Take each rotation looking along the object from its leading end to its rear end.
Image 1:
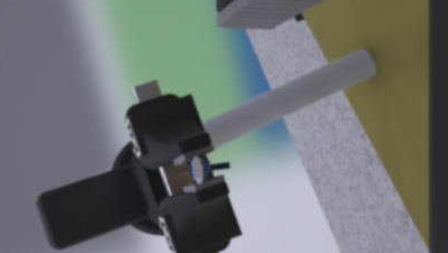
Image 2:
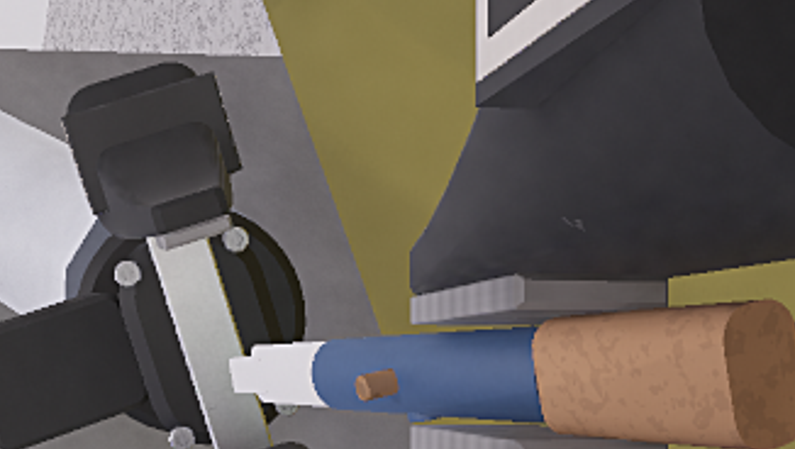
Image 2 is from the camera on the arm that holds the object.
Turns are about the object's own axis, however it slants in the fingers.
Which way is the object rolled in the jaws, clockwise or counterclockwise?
clockwise
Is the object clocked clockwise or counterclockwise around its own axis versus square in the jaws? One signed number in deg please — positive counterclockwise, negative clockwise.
-12
